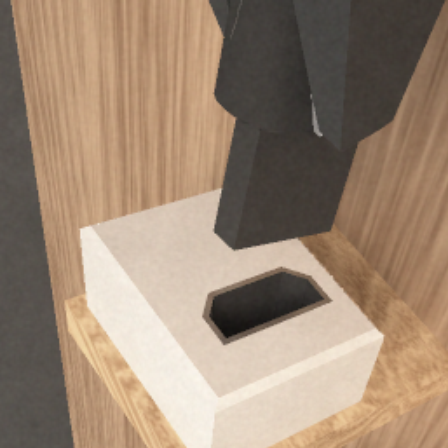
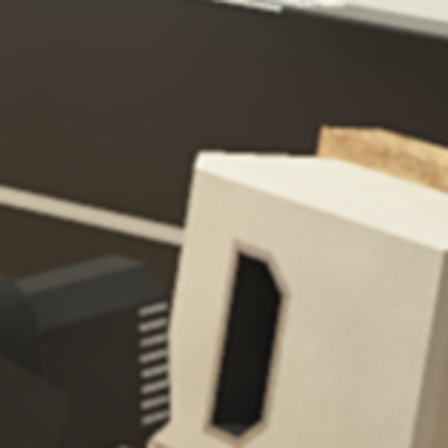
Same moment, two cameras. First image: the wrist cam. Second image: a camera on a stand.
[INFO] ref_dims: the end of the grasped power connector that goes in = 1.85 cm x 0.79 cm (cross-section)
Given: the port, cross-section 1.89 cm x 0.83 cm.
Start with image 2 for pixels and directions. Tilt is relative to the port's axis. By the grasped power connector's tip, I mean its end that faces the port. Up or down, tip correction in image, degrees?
Down 12°

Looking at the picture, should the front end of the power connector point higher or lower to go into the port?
lower
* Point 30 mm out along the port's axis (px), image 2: [9, 346]

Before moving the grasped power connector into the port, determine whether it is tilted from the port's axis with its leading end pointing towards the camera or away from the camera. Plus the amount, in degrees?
4° away

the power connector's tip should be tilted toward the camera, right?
yes
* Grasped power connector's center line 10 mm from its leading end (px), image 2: [68, 371]
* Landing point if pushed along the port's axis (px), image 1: [257, 294]

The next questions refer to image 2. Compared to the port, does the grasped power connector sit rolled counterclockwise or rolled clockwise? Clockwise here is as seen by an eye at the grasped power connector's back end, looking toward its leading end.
Counterclockwise

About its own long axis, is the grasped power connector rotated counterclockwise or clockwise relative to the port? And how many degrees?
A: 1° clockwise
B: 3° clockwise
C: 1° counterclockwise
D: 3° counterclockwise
D

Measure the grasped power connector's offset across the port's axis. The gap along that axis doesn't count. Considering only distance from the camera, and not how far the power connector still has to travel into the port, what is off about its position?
It is too close to the camera

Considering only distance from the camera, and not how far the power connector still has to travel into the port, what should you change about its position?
Move it farther from the camera
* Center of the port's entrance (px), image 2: [248, 348]
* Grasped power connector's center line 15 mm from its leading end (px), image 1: [291, 131]
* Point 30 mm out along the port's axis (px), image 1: [289, 145]
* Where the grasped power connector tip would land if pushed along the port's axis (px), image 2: [257, 351]
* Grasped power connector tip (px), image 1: [267, 226]
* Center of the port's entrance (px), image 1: [263, 300]
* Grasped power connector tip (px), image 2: [144, 350]
